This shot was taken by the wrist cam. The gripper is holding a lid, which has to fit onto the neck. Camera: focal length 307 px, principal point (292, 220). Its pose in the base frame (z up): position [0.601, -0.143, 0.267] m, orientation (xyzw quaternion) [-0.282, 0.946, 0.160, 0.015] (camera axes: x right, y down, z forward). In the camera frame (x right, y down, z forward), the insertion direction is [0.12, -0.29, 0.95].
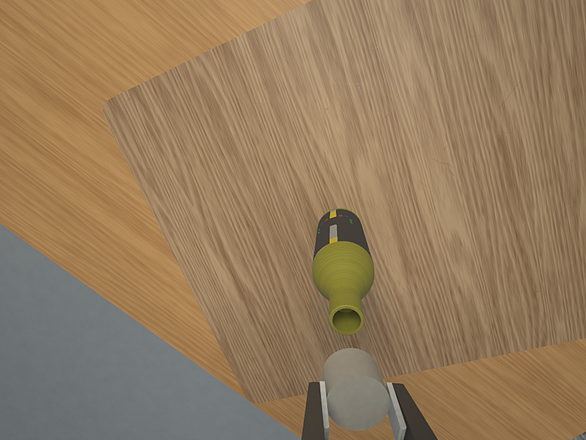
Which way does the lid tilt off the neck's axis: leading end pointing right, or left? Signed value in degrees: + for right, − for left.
-6.9
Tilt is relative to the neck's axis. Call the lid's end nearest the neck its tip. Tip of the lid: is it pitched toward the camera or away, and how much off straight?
Away, 5.9°
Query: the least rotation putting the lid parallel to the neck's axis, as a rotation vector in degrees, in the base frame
[-9, 2, 0]
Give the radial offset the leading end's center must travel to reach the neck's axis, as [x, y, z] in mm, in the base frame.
[0.3, -0.8, 0.0]
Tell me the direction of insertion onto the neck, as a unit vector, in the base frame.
[0.00, 0.00, -1.00]
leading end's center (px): (349, 372)
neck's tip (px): (346, 320)
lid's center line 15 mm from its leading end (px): (357, 402)
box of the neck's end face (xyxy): [329, 305, 364, 335]
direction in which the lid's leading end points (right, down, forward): [0.01, -0.19, 0.98]
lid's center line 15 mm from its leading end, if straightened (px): (352, 406)
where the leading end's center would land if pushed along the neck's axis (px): (346, 322)
